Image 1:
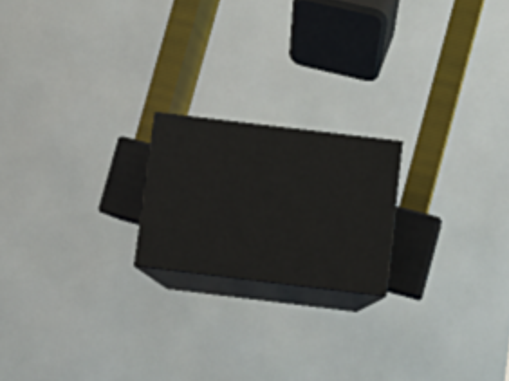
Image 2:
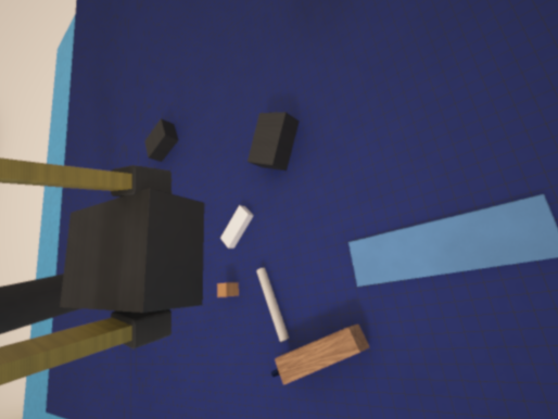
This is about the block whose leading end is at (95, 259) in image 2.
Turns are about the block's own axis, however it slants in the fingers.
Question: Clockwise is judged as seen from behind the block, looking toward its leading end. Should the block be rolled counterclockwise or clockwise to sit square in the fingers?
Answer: counterclockwise

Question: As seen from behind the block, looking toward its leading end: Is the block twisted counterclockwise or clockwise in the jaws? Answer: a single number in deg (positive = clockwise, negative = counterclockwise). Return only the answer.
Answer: +8.9

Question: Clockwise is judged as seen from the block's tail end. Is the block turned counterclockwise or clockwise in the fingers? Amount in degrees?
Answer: 8.9° clockwise

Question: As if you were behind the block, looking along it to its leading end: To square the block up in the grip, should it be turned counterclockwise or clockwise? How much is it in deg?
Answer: 8.9° counterclockwise

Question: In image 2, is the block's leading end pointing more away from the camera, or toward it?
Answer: away
